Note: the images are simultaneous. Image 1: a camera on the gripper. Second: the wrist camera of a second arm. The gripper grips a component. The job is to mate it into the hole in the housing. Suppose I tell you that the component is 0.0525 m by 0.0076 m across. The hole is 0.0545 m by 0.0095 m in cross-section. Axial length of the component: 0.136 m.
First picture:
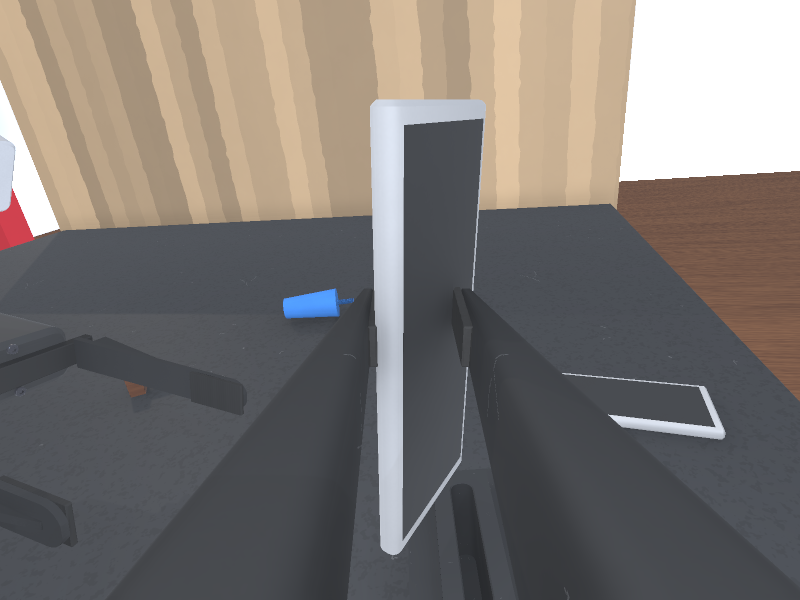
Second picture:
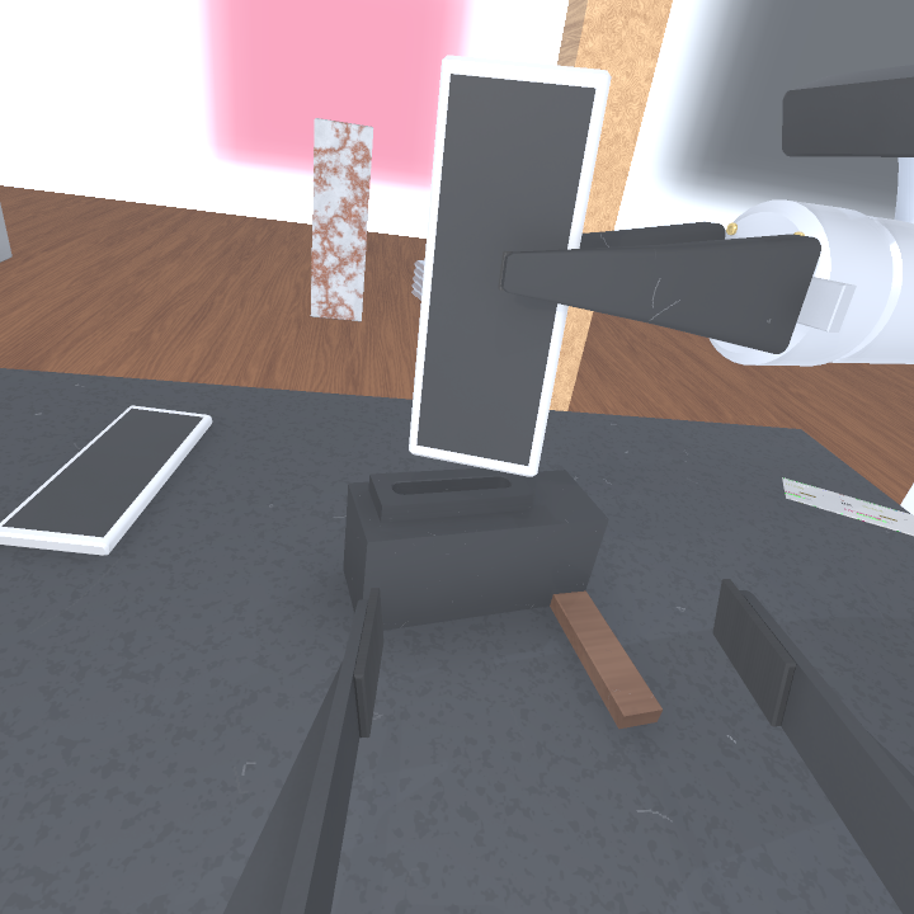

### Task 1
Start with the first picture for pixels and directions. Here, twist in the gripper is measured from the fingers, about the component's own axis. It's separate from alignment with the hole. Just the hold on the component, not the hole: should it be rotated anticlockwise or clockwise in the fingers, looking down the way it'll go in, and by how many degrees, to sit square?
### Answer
Anticlockwise, 31°
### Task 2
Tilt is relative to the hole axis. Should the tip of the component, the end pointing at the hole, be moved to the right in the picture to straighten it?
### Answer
Yes
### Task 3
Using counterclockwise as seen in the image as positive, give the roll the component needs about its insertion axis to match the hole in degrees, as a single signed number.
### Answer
31
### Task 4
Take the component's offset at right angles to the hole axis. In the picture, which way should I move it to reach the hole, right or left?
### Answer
right
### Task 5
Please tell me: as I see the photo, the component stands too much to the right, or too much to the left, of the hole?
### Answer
Too much to the left
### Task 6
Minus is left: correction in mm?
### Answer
15.6 mm
